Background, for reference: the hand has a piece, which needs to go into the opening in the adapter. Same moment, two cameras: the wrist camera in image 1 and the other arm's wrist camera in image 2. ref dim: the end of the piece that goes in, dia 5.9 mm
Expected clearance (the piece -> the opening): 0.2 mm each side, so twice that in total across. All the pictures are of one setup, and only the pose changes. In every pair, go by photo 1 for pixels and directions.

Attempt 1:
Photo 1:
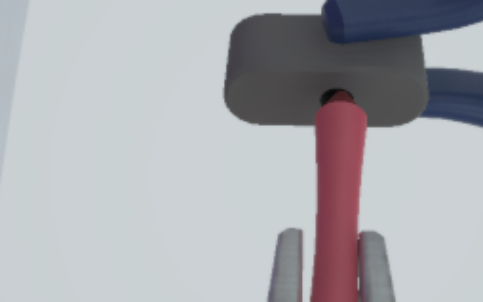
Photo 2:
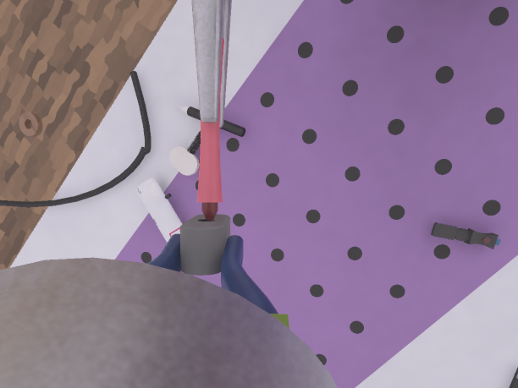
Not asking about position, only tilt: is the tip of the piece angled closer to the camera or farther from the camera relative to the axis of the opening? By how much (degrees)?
0°

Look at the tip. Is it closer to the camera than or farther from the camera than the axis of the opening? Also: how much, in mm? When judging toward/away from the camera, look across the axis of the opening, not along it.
closer, 1.4 mm

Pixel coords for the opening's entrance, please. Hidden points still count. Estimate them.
[336, 101]

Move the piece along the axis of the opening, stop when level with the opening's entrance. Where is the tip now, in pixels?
[341, 95]

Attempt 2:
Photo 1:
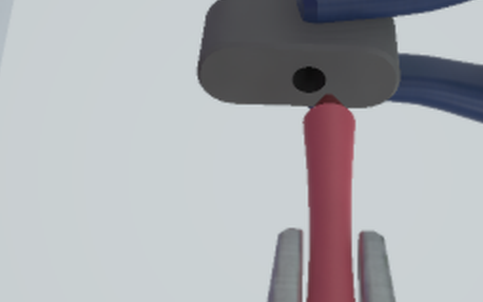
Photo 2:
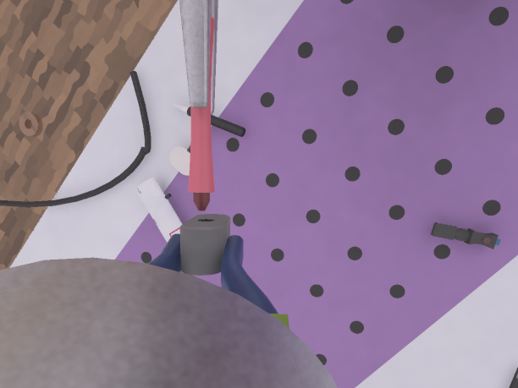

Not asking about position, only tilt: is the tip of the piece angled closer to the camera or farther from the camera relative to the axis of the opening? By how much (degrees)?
0°

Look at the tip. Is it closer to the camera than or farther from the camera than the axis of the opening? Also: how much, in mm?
farther, 1.1 mm

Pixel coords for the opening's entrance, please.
[309, 79]

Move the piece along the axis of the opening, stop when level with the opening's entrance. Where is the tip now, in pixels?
[328, 84]

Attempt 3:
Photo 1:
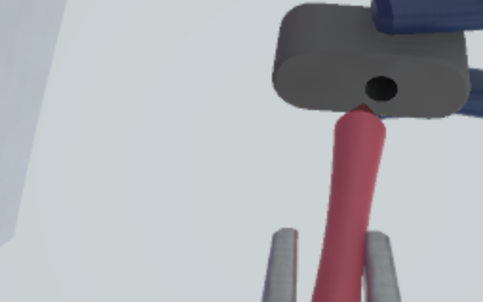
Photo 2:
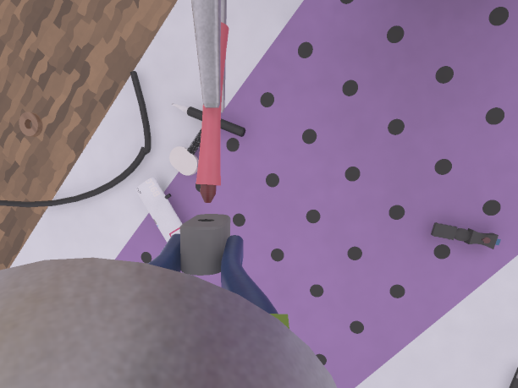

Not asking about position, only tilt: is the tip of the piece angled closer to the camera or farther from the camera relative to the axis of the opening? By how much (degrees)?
farther, 3°

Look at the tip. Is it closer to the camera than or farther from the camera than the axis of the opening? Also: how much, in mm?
closer, 0.3 mm

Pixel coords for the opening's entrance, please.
[381, 89]

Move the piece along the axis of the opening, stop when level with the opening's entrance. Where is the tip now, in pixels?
[364, 87]

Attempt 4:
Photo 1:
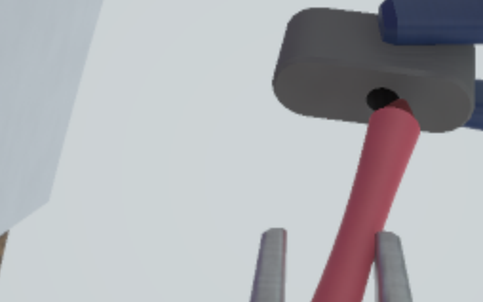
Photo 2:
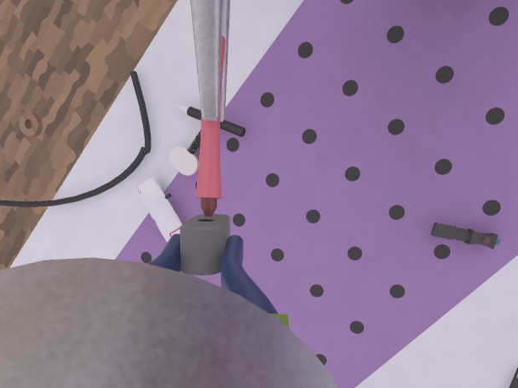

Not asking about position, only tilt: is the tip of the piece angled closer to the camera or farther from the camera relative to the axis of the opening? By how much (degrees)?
0°

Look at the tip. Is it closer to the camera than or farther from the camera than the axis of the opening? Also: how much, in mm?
closer, 1.4 mm

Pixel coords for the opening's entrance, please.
[383, 100]

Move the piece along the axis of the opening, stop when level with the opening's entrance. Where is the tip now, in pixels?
[402, 97]

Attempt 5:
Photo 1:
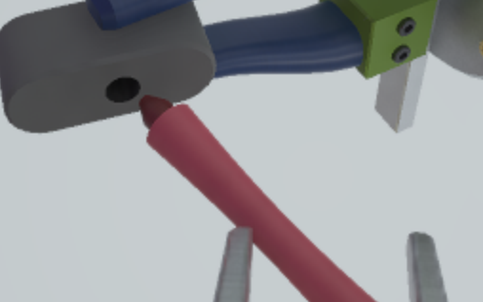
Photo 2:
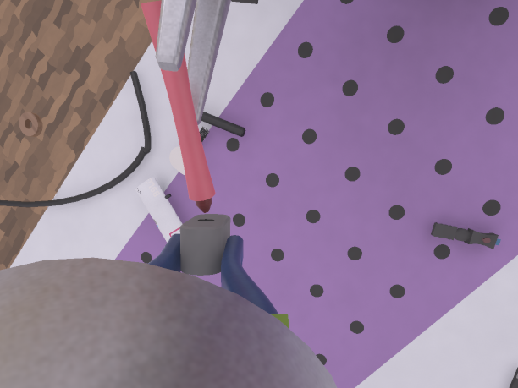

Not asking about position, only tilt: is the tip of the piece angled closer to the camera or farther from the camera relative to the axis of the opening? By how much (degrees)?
closer, 10°

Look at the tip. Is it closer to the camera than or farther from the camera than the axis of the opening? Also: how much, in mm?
closer, 0.1 mm

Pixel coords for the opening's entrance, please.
[122, 89]

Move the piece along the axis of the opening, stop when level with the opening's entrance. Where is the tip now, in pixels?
[139, 84]

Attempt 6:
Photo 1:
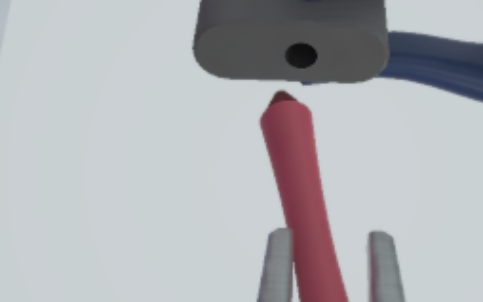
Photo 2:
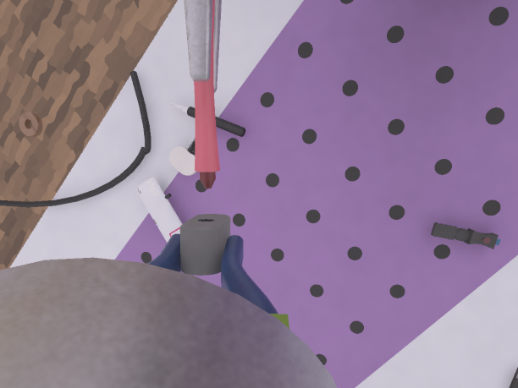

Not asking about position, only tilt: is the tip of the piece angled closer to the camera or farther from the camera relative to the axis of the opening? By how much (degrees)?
0°

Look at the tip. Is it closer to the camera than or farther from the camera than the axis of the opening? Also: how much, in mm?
closer, 0.2 mm

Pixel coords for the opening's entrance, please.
[301, 55]

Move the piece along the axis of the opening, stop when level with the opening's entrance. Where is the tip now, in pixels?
[282, 54]
